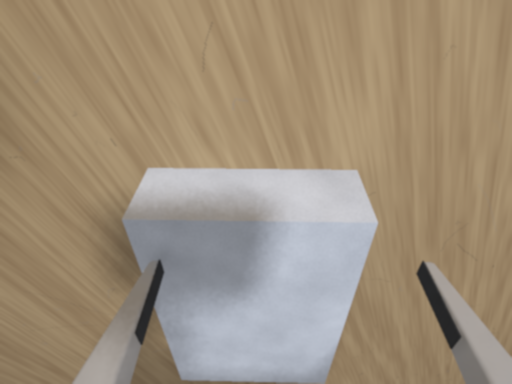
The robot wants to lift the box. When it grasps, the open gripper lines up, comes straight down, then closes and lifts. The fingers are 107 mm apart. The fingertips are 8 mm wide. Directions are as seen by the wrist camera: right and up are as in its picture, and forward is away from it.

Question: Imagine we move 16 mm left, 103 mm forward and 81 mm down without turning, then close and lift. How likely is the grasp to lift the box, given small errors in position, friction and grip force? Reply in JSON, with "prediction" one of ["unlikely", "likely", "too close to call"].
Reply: {"prediction": "likely"}

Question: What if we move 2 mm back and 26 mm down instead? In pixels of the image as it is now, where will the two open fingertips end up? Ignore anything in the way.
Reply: (161, 329) and (421, 332)
